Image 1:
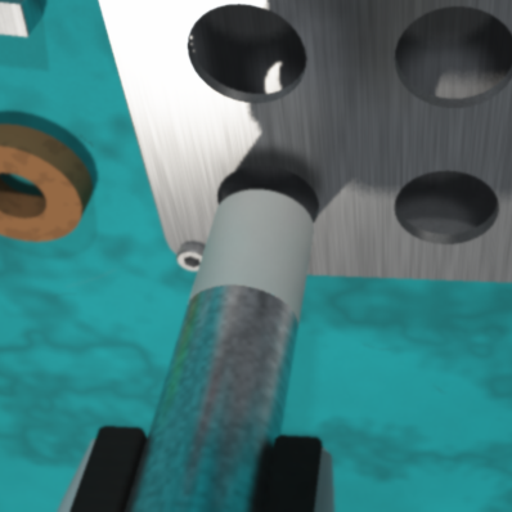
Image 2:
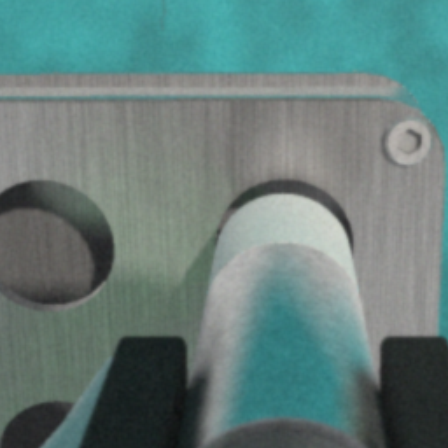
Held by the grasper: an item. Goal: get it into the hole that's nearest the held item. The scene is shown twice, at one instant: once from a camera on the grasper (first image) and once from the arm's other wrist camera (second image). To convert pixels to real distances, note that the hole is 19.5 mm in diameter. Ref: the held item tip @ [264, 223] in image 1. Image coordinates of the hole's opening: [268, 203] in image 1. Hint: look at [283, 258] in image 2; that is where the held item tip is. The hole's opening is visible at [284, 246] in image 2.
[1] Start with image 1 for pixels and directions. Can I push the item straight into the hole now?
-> Yes. It's lined up and straight, so slide it straight in.
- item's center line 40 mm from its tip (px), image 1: [217, 427]
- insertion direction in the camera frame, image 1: [0.07, -0.64, 0.77]
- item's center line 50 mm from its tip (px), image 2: [283, 434]
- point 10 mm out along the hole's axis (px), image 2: [284, 269]
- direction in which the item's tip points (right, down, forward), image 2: [0.00, -0.31, 0.95]
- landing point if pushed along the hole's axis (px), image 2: [283, 246]
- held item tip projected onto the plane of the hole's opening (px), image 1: [269, 203]
